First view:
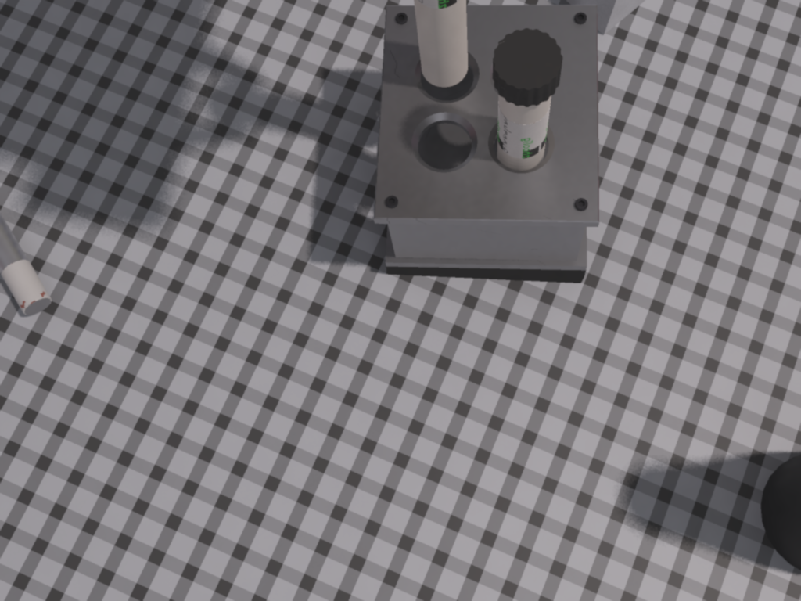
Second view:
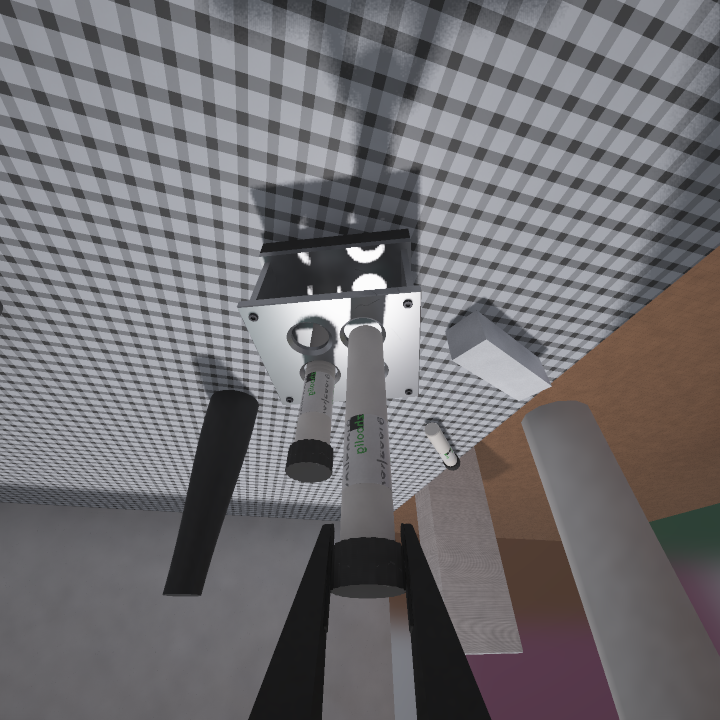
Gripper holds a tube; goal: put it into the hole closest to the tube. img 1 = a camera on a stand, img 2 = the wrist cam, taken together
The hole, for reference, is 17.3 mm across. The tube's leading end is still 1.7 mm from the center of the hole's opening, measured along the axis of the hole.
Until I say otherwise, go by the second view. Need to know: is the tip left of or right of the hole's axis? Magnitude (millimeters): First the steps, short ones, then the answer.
Tip at (365, 336), hole at (362, 335)
Gap along the axis ≈ 1.7 mm
Pushed straight in, it lands at (365, 334)
Its miss has a component of 2.6 px right
Scale that way ≈ 2.24 px/mm
Offset = 2.6 / 2.24 = 1.2 mm
Answer: right, 1.2 mm

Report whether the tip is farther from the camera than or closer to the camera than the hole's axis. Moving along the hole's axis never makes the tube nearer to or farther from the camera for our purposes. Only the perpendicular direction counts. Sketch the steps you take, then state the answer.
The second view: tip at (365, 336), hole at (362, 335)
The first view: tip at (444, 68), hole at (447, 74)
Let g be the gap along the axis, d the offset away from the second view's camera, and s the offset to the right in the second view
s ≈ 1.1 mm
In the second view it looks 0.5 mm out along the axis: 0.67 g + 0.74 d = 0.5
In the first view it looks -0.6 mm across the axis (right is positive): 0.98 d + 0.19 s = -0.6
Solving: g = 1.7 mm, d = -0.8 mm
Answer: closer

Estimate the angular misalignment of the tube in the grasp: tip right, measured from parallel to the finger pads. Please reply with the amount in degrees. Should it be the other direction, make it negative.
0

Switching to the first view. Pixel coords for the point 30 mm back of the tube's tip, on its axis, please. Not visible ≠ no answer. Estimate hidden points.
(441, 16)

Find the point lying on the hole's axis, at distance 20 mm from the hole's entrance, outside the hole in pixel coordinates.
(444, 41)

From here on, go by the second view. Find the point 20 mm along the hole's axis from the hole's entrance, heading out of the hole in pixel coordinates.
(362, 368)

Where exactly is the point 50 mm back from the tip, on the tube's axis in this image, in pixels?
(366, 437)

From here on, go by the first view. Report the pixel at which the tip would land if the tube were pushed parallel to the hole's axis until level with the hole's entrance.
(445, 70)
